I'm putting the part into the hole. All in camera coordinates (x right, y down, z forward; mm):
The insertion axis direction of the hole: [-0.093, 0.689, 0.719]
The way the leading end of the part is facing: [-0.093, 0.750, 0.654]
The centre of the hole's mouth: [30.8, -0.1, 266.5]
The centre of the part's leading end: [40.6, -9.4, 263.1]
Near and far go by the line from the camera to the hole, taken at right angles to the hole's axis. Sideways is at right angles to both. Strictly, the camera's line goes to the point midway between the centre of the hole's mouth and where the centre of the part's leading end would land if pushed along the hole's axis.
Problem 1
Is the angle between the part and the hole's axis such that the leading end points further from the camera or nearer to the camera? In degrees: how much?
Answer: 5° nearer

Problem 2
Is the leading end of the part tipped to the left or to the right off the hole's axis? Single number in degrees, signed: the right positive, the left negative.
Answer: +1

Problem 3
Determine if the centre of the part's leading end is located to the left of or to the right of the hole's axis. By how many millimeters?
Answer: 7.3 mm right

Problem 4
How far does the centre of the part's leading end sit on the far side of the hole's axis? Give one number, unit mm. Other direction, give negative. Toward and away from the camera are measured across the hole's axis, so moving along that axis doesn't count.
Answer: +6.6
